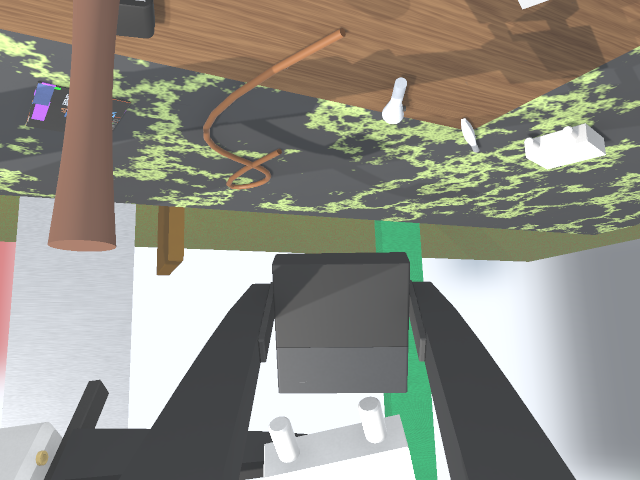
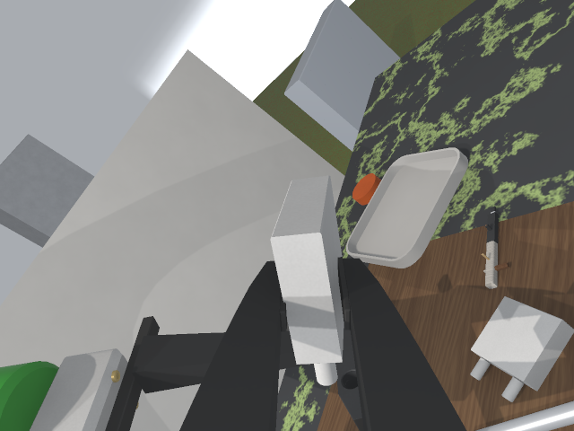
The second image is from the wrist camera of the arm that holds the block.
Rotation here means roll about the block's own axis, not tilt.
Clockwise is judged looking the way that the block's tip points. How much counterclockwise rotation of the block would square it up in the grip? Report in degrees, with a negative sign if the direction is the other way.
+6
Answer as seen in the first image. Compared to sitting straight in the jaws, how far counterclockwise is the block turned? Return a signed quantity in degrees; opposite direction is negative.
+6
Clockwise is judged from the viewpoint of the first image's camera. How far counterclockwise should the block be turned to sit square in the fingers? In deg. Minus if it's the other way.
-6
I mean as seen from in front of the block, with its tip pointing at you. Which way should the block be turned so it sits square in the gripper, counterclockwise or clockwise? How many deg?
6° clockwise
